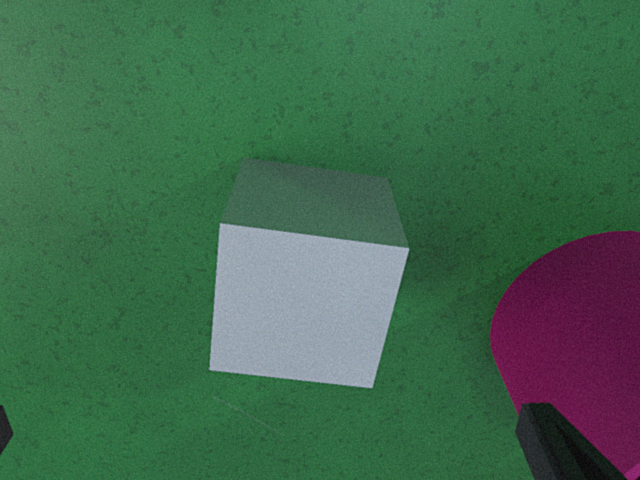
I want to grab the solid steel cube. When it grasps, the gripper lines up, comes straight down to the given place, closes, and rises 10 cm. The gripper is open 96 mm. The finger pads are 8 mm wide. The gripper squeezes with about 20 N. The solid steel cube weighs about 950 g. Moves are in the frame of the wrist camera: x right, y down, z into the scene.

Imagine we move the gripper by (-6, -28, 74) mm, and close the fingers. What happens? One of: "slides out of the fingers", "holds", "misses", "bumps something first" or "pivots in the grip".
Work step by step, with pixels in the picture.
Open fingertips: (122, 258) and (415, 257)
Their height above the table: 20 mm
Way in: clear.
The fingers overlap it by 29 mm from their tips.
Width at the pads: 50 mm
Once gripped, the pads press on it about 5° from head-on.
Weight: about 950 g
Center of mass: (304, 267), 1 mm horizontally from the middle of where it's gripped
The pads can hold that.
Answer: holds

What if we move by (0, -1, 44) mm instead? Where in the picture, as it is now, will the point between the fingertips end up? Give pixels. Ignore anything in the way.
(282, 360)

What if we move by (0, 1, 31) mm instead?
(277, 381)

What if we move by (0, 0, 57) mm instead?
(284, 353)
